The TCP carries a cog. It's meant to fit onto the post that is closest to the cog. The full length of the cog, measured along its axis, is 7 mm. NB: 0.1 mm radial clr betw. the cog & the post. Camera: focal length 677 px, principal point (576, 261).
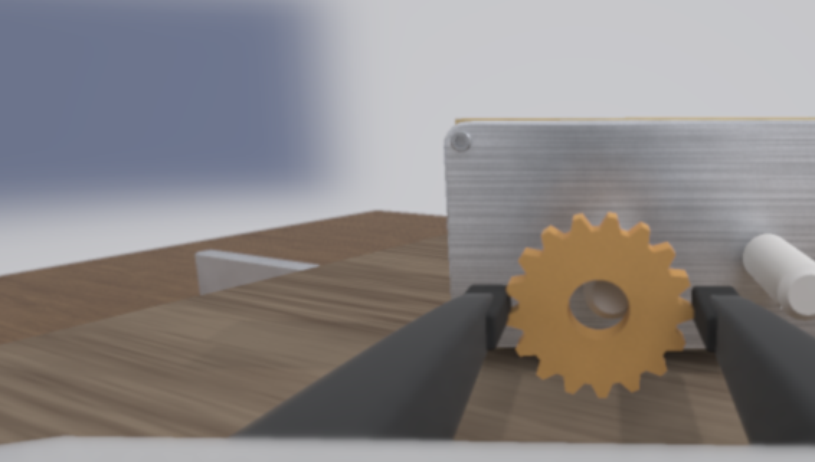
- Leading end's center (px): (598, 301)
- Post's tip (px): (612, 293)
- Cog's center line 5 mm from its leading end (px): (598, 307)
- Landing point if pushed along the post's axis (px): (598, 300)
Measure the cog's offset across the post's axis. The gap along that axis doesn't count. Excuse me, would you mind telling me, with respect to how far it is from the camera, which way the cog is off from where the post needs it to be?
Too far from the camera
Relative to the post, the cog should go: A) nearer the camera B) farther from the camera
A
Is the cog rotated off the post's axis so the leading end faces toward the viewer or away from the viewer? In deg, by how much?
0°
